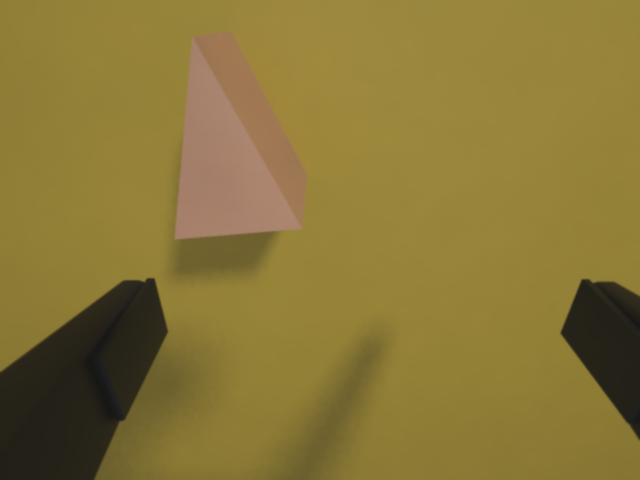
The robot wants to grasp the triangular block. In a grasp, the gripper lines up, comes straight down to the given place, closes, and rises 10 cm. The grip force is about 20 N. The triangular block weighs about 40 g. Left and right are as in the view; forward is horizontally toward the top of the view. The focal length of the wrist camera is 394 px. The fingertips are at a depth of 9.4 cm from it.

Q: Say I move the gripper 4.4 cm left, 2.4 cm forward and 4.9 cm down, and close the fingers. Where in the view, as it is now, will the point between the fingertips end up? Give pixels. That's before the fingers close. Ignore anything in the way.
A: (216, 147)

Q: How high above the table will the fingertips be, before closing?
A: 2.4 cm

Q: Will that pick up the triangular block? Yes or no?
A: Yes

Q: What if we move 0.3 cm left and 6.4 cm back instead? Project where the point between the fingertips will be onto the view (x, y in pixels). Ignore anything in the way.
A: (344, 463)

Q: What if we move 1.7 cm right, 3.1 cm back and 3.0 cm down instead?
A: (402, 321)

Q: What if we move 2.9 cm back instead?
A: (359, 390)

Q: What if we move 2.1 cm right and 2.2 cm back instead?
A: (439, 372)
